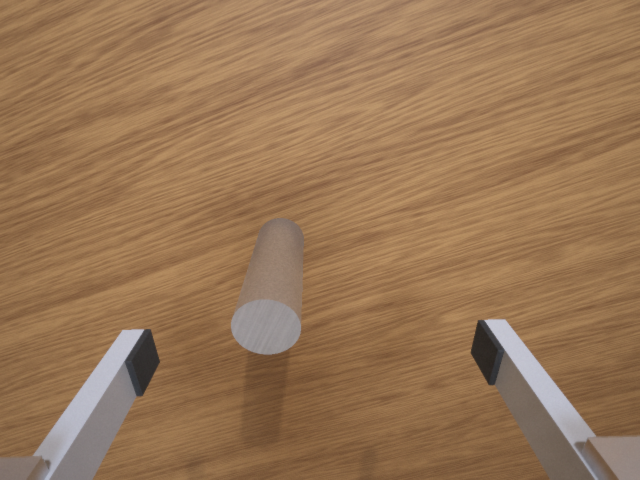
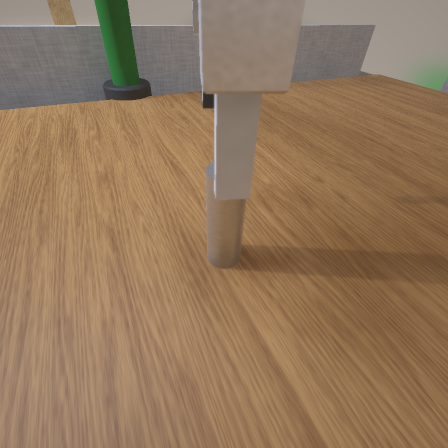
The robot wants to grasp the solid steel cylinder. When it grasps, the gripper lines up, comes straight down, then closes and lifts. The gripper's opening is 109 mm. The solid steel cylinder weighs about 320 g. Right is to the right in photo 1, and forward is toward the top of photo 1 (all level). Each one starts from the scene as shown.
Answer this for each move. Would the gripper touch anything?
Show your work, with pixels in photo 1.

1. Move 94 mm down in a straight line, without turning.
Path of the gripper's tip: (316, 340) to (313, 228)
Height above the table: 89 mm to -5 mm
After 90 mm, a finger hits the table at (412, 218).
Answer: Yes.

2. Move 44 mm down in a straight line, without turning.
Path of the gripper's tip: (316, 340) to (314, 274)
Height above the table: 89 mm to 45 mm
Nothing is in the way.
Answer: No.

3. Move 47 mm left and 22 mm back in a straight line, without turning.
Path of the gripper's tip: (316, 340) to (189, 389)
Height above the table: 89 mm to 89 mm
Nothing is in the way.
Answer: No.
